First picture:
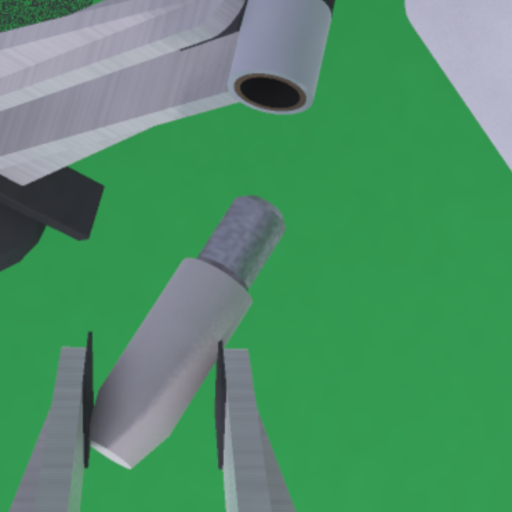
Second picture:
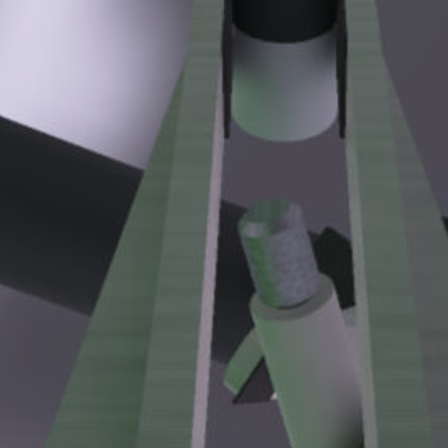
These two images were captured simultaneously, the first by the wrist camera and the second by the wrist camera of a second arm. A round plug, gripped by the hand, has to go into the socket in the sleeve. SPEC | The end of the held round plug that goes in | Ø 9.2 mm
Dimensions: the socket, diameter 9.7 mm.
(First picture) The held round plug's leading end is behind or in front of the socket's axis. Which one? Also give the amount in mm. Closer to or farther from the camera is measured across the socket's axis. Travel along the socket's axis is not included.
in front, 0.2 mm
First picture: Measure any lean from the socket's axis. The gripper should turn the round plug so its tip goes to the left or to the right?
So the tip goes to the left.
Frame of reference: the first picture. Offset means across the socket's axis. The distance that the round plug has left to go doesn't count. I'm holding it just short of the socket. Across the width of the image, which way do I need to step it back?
To the left.
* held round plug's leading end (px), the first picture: (264, 208)
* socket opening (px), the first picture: (269, 92)
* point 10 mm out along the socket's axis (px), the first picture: (256, 149)
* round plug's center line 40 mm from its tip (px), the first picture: (124, 427)
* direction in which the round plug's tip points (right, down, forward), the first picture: [0.52, -0.82, 0.24]
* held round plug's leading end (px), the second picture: (267, 210)
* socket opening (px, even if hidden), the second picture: (284, 108)
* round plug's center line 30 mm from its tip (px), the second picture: (318, 389)
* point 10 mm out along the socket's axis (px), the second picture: (284, 168)
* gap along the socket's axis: 19.3 mm
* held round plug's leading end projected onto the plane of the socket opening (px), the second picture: (266, 98)
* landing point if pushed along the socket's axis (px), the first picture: (289, 96)
